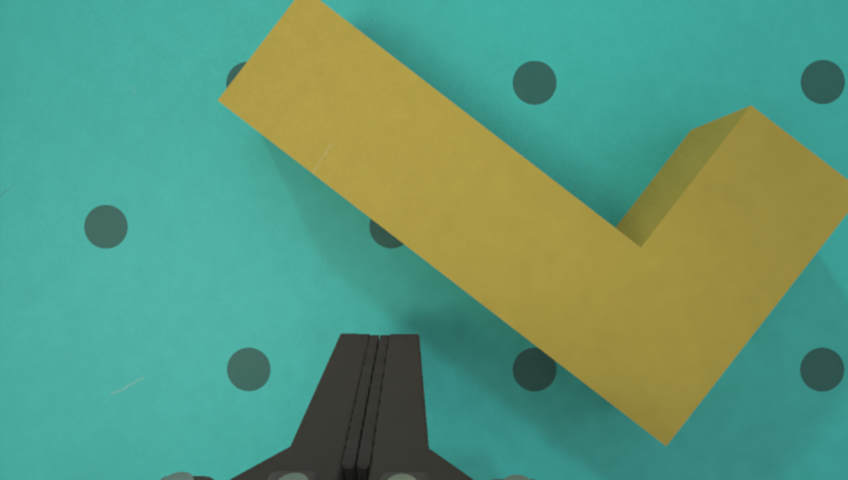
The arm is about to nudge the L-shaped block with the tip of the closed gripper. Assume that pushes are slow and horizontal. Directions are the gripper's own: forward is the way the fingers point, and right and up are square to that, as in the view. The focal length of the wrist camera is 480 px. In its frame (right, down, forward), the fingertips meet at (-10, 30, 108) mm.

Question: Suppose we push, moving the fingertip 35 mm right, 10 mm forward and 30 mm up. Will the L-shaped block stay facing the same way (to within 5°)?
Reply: Yes.
